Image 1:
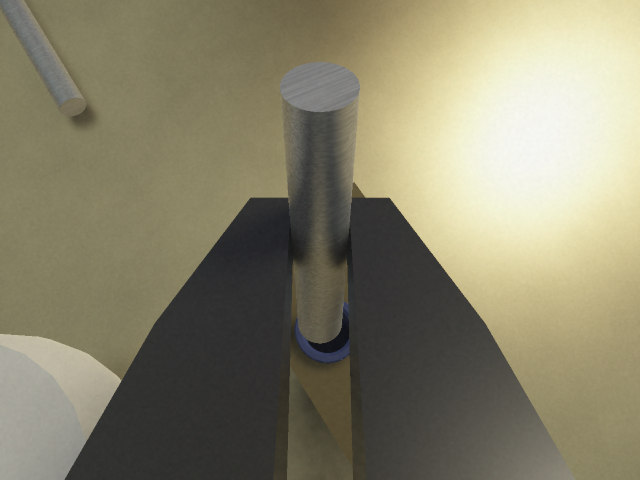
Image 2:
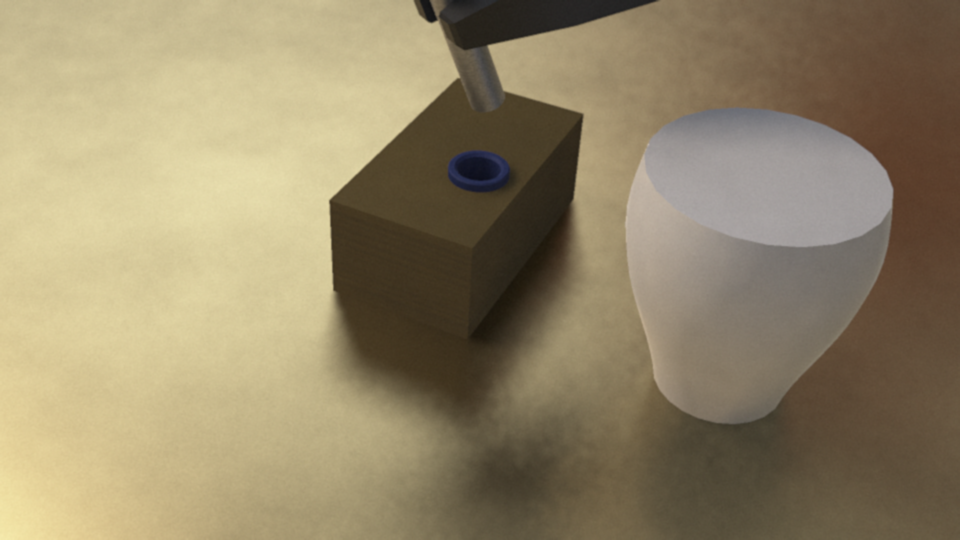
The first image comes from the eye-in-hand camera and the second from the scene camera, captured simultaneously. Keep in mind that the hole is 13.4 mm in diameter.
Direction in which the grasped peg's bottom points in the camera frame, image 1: [0.00, 0.59, 0.81]
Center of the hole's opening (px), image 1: [327, 329]
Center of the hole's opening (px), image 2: [479, 166]
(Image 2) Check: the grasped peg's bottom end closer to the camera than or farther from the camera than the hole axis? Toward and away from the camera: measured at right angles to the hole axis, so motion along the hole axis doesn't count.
Closer
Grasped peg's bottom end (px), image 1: [319, 323]
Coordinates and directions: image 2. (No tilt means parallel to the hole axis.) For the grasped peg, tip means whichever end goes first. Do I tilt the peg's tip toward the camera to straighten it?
Yes.
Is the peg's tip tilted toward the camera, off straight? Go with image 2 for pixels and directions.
No.
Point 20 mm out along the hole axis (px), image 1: [326, 321]
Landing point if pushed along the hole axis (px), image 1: [321, 331]
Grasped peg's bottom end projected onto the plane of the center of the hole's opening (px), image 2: [483, 168]
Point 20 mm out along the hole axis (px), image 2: [482, 109]
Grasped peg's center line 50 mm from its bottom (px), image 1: [319, 178]
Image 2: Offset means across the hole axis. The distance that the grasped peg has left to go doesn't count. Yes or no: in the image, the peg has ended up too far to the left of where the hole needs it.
No
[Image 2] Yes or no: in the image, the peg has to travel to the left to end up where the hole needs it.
Yes
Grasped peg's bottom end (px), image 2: [487, 100]
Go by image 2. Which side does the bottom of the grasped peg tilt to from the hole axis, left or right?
Right
